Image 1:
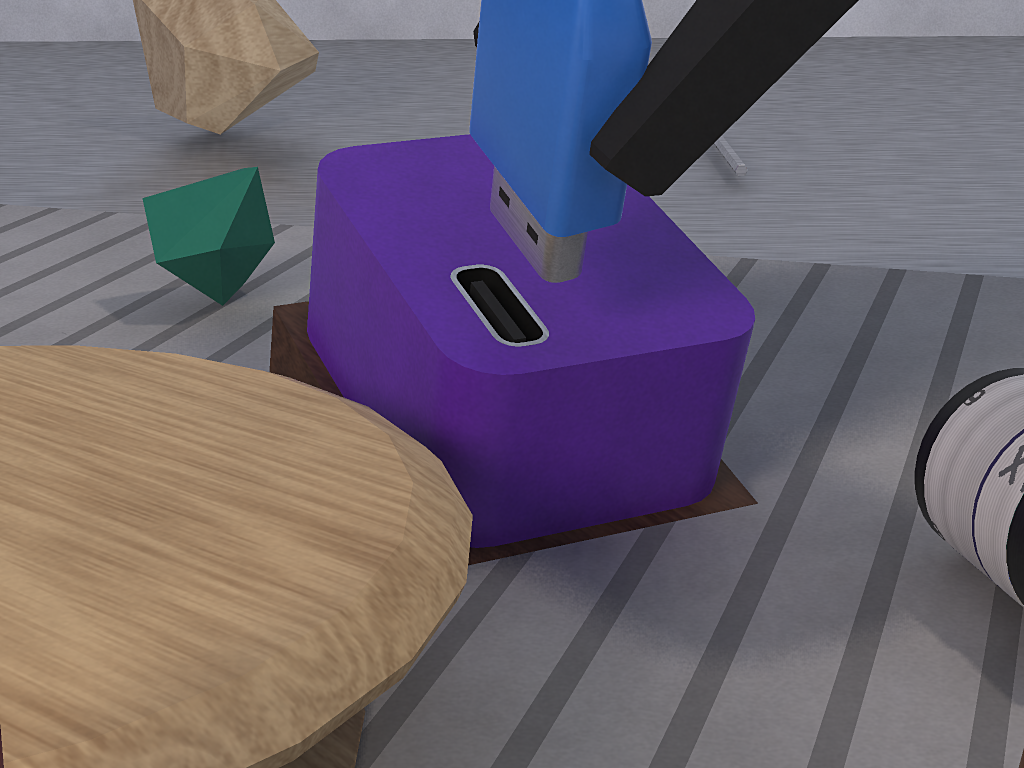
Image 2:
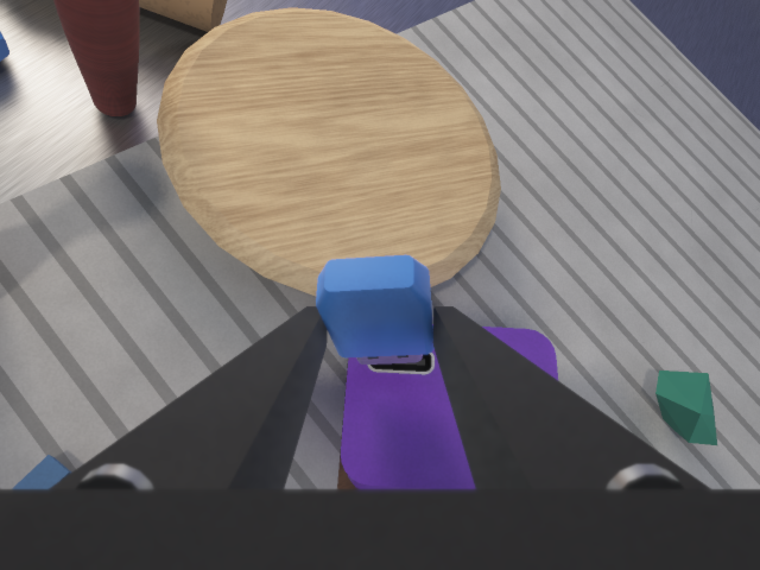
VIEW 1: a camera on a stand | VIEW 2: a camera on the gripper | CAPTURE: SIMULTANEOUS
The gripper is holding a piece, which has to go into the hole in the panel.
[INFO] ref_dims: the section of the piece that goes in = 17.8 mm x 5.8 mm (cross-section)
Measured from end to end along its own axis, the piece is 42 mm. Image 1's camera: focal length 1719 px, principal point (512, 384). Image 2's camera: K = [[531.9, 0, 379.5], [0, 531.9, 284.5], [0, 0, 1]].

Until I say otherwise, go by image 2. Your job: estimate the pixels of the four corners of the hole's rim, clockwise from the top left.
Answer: (370, 348), (432, 351), (431, 372), (369, 368)
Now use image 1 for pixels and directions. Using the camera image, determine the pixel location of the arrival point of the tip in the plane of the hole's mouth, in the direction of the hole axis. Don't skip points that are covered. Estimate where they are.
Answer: (523, 315)
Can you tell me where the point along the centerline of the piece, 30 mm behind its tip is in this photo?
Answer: (560, 40)
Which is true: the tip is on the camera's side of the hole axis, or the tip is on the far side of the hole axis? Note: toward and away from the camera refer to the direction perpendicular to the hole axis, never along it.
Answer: Camera's side
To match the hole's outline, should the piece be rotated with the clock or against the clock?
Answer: with
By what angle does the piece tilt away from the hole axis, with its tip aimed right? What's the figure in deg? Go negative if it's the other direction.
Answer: 1
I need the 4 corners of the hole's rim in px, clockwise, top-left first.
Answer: (451, 271), (492, 266), (548, 338), (505, 345)
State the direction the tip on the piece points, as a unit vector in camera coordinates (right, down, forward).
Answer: [-0.09, 0.72, 0.69]
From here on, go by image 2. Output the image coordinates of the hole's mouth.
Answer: (400, 360)
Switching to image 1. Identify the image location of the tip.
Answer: (534, 239)
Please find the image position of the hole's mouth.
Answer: (498, 304)
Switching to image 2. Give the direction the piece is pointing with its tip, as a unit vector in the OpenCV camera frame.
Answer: [0.12, 0.51, 0.85]
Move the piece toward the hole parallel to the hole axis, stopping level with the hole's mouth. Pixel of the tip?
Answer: (389, 366)
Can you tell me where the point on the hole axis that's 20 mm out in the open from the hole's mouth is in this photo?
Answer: (403, 337)
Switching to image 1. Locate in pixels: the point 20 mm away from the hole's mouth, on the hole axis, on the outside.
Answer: (517, 172)
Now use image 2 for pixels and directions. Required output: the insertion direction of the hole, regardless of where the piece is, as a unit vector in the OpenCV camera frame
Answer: [0.00, 0.43, 0.90]
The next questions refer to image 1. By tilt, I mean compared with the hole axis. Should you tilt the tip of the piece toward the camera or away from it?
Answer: toward
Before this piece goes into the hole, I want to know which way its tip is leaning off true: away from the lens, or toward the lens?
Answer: Away from the lens
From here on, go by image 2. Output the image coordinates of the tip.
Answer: (389, 354)
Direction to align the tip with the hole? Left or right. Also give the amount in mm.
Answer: Right, 3.3 mm
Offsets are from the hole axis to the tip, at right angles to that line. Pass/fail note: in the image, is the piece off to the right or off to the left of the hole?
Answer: Off to the left
